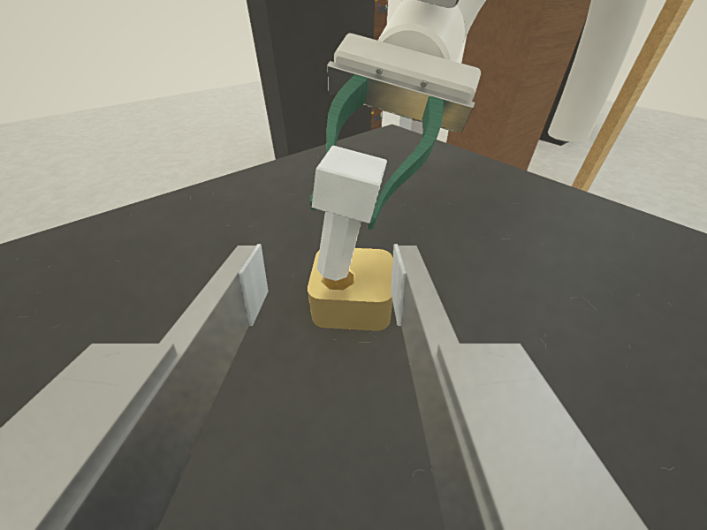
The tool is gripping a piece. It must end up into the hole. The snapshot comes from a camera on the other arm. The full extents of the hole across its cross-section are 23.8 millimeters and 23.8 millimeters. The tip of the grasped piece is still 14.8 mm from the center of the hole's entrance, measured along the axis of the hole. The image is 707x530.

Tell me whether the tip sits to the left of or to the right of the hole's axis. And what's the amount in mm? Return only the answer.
Left, 3.3 mm

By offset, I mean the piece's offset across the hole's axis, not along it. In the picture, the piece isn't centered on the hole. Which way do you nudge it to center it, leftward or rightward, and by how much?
Rightward, 3.3 mm

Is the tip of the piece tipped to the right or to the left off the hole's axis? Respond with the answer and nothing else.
Left

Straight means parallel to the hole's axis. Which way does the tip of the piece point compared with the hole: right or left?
Left

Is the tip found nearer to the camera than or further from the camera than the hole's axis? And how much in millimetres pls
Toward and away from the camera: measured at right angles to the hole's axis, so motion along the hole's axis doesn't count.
Nearer, 5.6 mm

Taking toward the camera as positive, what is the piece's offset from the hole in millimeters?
5.6 mm

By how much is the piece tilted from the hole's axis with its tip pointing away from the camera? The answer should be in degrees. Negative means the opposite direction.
1
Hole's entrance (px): (338,277)
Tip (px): (333,268)
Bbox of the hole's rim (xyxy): [322, 267, 353, 289]
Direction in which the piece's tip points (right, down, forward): [-0.19, 0.73, 0.66]
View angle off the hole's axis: 46°
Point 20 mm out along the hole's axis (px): (337,258)
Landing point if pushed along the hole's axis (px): (334,283)
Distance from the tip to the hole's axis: 6.5 mm
